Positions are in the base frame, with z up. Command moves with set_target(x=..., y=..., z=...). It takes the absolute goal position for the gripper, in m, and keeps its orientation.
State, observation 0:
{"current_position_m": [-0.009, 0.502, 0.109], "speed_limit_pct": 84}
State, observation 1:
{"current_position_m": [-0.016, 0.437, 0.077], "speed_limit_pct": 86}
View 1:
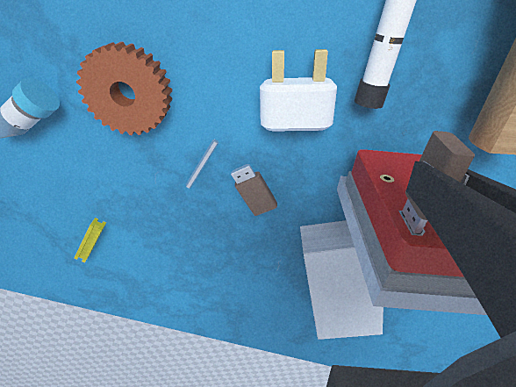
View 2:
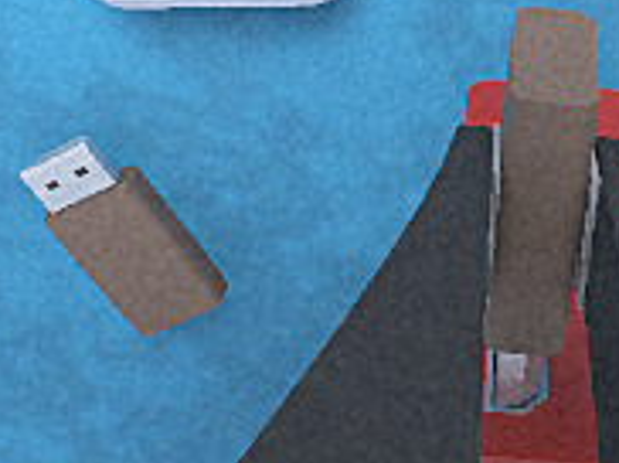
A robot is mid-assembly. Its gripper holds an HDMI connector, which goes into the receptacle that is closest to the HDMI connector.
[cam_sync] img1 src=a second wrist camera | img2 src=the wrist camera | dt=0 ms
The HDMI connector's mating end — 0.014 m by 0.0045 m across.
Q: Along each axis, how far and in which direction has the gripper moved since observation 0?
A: [-0.007, -0.065, -0.032]

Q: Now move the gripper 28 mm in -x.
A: set_target(x=-0.044, y=0.437, z=0.077)
